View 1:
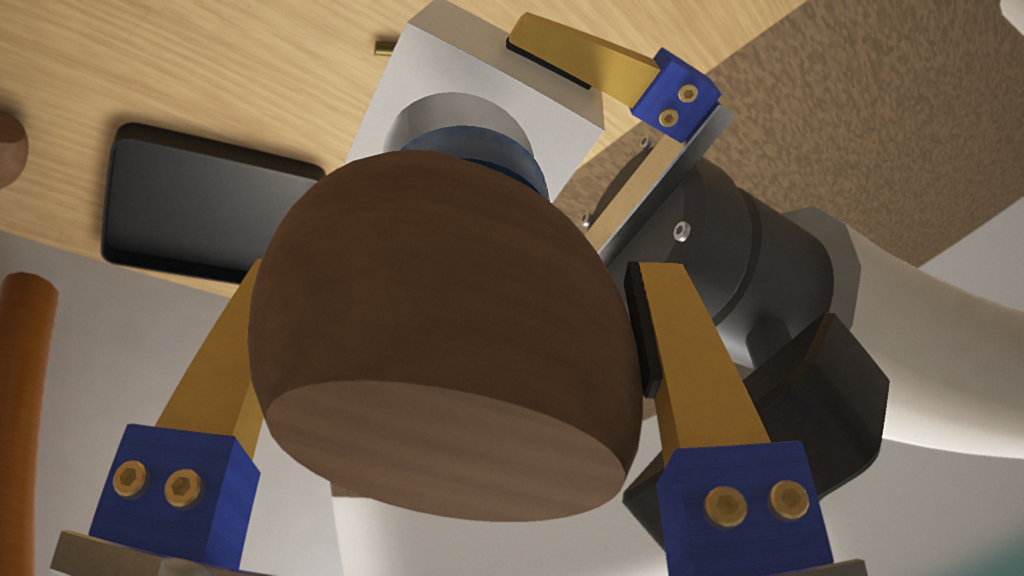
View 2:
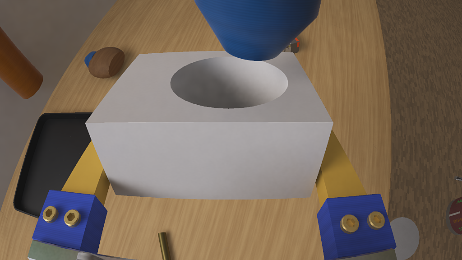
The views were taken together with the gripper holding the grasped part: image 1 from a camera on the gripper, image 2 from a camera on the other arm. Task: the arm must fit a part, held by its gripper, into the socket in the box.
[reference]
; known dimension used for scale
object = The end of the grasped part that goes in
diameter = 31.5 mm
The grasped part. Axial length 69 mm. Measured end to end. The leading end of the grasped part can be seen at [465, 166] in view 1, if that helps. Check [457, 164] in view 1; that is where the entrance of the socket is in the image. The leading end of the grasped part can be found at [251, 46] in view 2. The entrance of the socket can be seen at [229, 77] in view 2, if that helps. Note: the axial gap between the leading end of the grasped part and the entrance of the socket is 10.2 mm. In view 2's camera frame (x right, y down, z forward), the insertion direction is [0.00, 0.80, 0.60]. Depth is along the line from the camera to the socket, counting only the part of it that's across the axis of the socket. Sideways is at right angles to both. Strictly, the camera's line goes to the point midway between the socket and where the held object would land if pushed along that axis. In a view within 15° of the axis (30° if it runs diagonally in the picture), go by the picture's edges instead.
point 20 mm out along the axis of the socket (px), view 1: [437, 211]
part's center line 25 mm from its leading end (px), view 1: [462, 238]
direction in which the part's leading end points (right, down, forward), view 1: [-0.05, -0.66, 0.75]
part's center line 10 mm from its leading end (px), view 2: [255, 13]
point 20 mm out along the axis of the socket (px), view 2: [228, 11]
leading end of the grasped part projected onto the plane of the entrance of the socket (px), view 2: [250, 78]
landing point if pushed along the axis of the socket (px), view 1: [473, 145]

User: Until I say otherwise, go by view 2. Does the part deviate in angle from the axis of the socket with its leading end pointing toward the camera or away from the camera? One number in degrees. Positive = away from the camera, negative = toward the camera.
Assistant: +8.5

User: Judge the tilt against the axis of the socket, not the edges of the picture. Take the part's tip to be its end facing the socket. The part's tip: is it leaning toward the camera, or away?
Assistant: away

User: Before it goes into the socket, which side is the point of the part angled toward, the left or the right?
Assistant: It's angled toward the left.

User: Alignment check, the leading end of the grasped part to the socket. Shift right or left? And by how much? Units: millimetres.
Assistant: left, 6 mm

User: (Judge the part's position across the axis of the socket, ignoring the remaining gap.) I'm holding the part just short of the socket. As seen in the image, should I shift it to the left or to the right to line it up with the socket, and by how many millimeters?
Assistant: To the left, 6 mm

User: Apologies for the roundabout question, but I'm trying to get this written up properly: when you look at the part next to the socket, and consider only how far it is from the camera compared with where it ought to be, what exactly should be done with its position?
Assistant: Move it farther from the camera

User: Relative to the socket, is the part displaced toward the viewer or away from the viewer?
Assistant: Toward the viewer

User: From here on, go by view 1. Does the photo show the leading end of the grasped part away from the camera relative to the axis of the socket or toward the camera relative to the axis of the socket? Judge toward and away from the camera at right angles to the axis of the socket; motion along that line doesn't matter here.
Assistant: toward

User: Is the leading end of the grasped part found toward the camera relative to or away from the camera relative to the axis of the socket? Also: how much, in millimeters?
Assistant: toward, 6 mm
